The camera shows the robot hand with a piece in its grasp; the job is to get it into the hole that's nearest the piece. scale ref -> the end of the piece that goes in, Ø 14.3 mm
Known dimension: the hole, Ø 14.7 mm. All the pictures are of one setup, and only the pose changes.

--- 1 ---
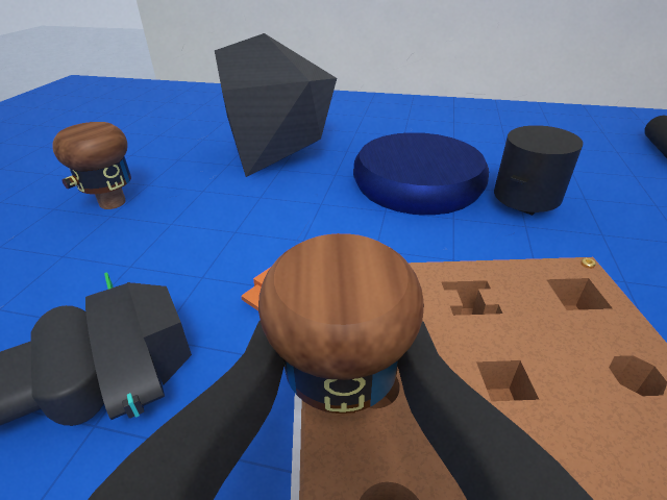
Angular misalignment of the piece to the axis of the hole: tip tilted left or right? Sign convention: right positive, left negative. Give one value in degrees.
0
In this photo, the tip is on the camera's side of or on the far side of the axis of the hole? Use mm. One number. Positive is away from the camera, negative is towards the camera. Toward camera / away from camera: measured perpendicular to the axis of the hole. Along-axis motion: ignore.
-5
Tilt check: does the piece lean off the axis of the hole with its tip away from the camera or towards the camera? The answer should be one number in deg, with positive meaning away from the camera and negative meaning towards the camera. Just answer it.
2
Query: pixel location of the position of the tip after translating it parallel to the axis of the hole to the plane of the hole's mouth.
(341, 399)
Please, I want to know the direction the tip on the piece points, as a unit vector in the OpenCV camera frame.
[0.01, 0.78, 0.63]

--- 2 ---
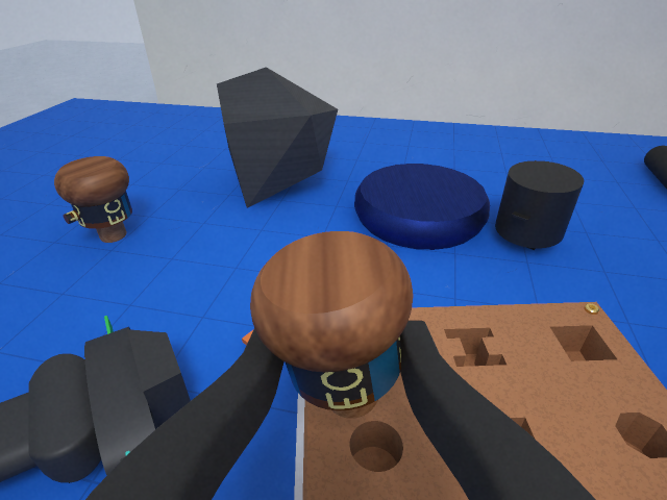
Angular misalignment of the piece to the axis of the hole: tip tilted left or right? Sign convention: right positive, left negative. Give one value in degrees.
9
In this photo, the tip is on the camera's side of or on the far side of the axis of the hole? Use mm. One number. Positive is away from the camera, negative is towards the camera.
4
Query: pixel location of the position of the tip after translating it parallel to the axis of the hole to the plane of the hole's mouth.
(351, 428)
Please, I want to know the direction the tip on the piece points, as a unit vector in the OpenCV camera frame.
[0.16, 0.81, 0.57]

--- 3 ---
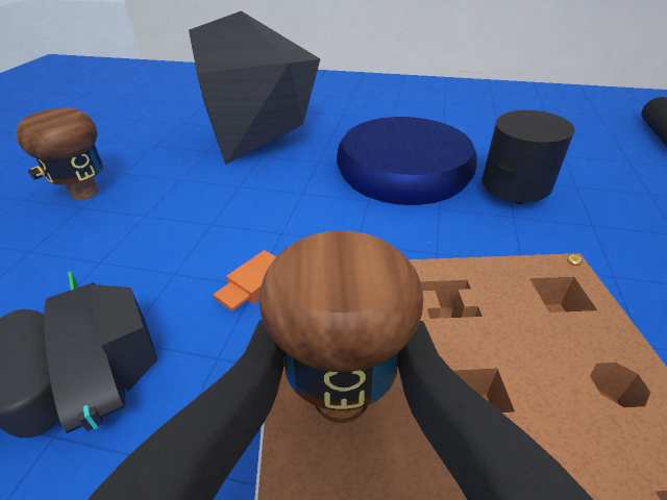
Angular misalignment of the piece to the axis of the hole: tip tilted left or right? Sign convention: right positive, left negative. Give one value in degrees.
0
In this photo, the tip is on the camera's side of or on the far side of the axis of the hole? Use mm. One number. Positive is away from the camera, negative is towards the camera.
0
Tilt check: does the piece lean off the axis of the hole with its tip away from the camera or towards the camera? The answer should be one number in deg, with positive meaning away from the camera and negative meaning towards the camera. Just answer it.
-4
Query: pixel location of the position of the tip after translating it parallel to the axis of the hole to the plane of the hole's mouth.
(340, 396)
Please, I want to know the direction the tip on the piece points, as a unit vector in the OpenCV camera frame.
[0.01, 0.81, 0.58]

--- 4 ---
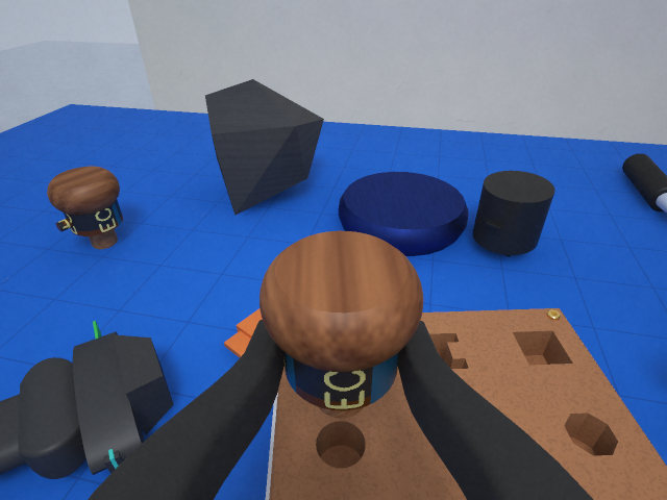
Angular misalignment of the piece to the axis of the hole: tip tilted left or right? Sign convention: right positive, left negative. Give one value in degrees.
0
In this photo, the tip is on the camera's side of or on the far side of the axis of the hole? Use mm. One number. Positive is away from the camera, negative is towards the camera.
0
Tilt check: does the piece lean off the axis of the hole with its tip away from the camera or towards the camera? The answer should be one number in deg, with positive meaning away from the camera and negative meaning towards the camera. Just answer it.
0
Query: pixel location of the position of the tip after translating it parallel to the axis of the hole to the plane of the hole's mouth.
(340, 443)
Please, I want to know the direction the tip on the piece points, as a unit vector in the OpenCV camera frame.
[0.01, 0.81, 0.58]

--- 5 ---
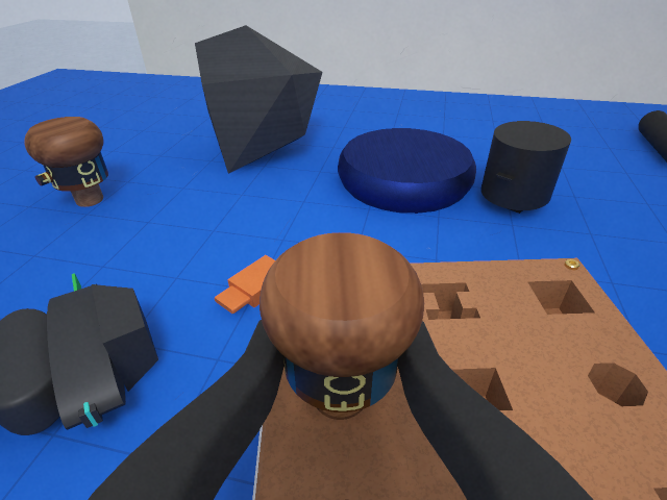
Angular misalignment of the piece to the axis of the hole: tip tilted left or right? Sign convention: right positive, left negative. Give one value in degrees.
0
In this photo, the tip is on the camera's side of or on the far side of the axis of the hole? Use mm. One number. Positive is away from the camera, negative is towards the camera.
0
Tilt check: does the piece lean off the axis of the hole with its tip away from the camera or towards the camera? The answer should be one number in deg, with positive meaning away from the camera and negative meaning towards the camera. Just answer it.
0
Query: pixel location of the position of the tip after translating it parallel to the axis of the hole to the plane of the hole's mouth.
(340, 394)
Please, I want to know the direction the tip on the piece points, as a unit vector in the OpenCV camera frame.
[0.00, 0.79, 0.61]

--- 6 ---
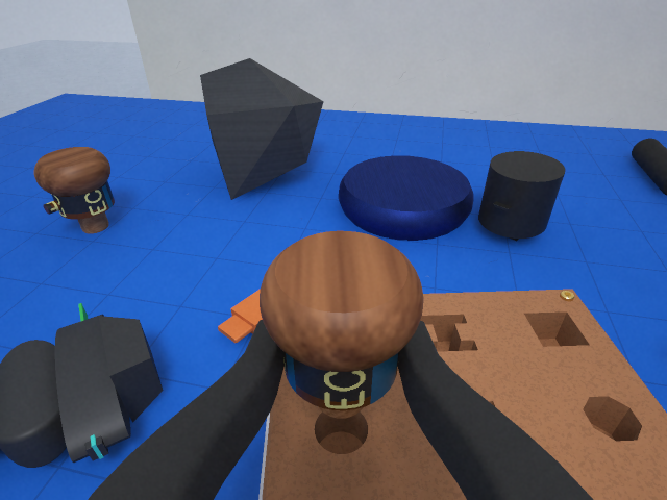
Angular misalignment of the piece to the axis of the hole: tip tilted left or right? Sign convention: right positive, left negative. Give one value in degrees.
0
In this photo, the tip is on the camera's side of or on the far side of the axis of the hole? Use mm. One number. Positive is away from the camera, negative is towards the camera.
3
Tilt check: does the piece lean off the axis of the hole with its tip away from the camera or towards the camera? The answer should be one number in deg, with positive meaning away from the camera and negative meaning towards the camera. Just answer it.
0
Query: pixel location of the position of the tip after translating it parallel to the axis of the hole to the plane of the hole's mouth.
(340, 418)
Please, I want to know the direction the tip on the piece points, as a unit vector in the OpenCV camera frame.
[0.01, 0.81, 0.58]

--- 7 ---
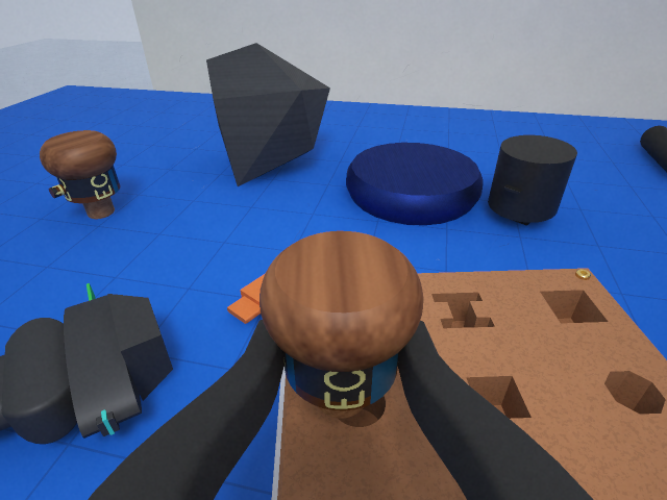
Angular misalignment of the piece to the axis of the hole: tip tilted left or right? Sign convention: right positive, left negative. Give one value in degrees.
0
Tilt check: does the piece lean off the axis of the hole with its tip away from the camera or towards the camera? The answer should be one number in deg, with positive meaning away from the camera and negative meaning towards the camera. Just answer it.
0
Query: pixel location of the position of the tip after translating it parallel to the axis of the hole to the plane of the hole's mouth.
(340, 401)
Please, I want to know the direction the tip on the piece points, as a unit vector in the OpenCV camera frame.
[0.01, 0.81, 0.58]

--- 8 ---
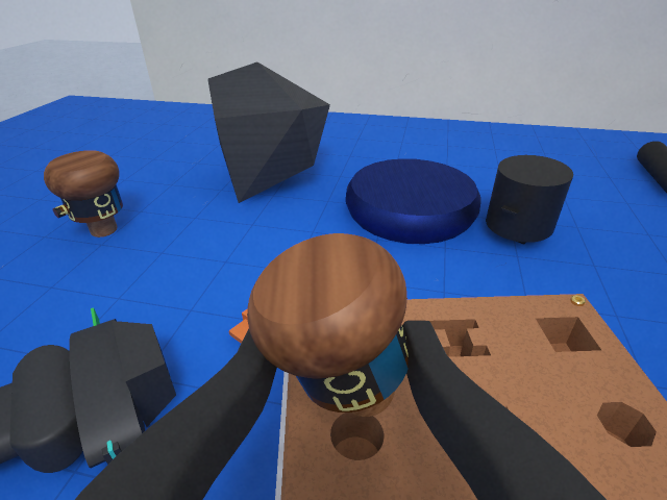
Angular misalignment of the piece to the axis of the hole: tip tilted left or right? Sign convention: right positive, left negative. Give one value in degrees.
18
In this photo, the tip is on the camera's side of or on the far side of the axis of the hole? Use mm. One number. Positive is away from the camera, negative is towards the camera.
4
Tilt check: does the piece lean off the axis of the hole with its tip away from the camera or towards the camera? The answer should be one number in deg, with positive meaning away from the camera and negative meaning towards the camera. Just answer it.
3
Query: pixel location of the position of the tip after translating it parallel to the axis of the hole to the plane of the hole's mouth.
(367, 421)
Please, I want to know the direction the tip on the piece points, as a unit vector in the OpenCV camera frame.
[0.31, 0.76, 0.57]
